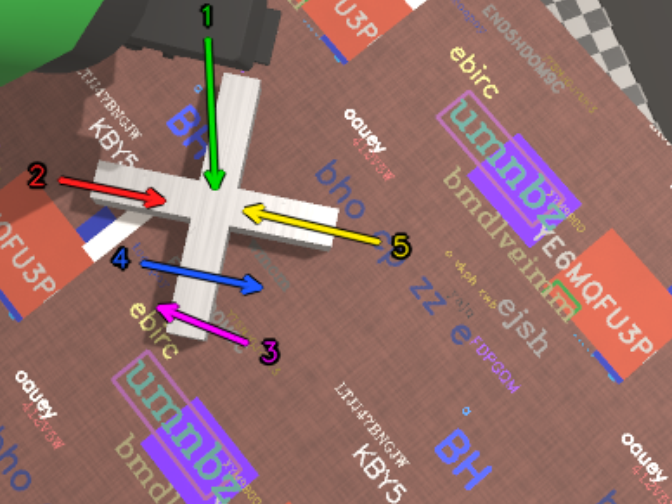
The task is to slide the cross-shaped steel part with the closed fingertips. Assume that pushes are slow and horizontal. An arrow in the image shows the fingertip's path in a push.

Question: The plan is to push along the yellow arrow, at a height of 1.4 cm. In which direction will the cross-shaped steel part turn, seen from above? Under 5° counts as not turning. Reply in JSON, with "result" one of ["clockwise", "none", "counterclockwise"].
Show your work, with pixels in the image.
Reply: The push goes from [377, 241] to [246, 210].
In the image, it goes mostly left.
The center of mass is at [215, 206].
The push's line passes through the center of mass.
Pushing left, through the center of mass, slides it with almost no turn.
Answer: {"result": "none"}
